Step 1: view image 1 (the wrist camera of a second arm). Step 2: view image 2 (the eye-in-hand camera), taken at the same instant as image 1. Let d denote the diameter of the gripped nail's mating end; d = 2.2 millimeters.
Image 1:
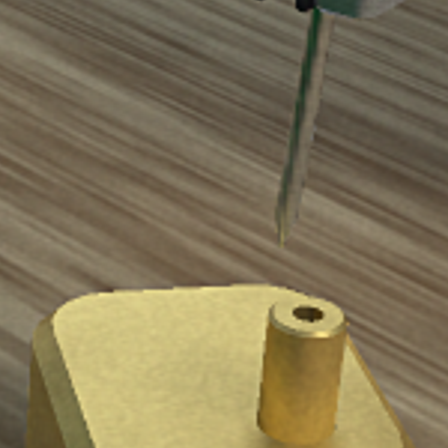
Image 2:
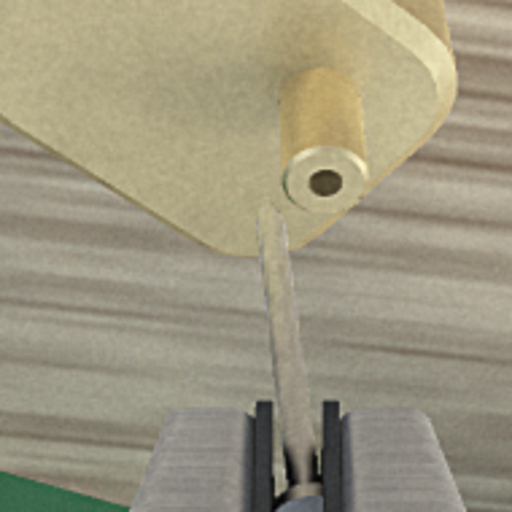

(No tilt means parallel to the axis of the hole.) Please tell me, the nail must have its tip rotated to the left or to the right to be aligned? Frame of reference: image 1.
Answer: To the right.
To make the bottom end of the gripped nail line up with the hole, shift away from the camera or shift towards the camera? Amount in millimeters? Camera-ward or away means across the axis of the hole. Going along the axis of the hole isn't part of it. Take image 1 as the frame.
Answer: Towards, 4.2 mm
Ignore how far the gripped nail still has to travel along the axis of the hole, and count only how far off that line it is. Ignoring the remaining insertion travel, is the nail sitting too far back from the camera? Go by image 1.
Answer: Yes.
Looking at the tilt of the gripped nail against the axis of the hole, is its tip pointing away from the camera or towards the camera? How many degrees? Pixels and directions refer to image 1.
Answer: Away, 1 degree
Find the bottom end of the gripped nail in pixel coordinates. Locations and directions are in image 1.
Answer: (280, 246)
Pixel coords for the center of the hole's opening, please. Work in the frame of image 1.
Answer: (308, 313)
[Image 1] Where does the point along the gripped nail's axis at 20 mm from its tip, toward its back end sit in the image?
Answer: (318, 40)
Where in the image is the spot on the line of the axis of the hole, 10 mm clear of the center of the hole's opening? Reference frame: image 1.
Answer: (319, 210)
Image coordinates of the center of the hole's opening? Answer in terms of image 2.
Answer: (325, 183)
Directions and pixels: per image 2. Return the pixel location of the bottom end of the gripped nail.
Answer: (267, 196)
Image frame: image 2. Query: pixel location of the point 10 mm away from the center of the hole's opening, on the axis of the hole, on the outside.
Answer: (331, 267)
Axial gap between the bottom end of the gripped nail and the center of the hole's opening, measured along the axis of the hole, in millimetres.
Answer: 4.1 mm
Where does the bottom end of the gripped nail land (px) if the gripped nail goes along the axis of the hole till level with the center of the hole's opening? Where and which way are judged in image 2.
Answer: (266, 163)
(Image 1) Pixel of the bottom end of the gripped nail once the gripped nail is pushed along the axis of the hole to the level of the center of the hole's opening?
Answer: (276, 287)
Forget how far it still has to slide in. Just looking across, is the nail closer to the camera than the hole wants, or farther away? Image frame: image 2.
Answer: closer
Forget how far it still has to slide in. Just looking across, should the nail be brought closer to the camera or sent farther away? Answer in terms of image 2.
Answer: farther away
